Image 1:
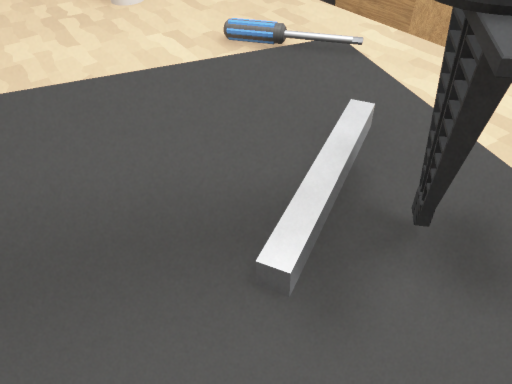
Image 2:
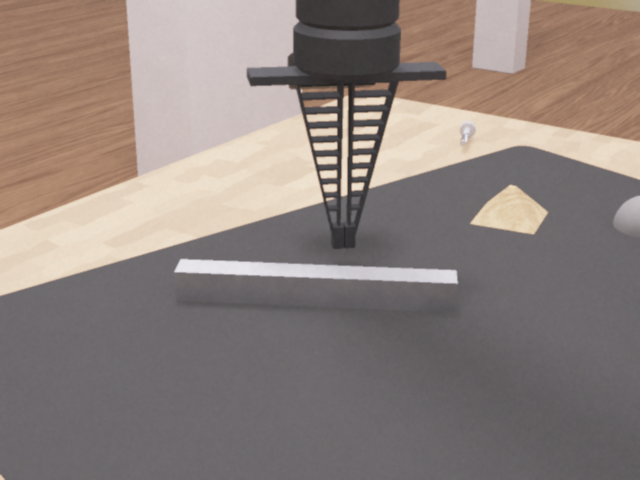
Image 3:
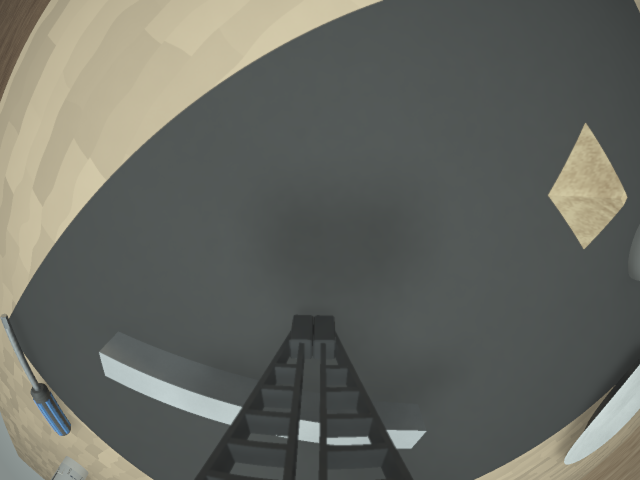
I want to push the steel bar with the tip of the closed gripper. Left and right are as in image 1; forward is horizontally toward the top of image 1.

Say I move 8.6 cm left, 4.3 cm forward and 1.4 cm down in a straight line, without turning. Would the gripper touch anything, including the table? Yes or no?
Yes
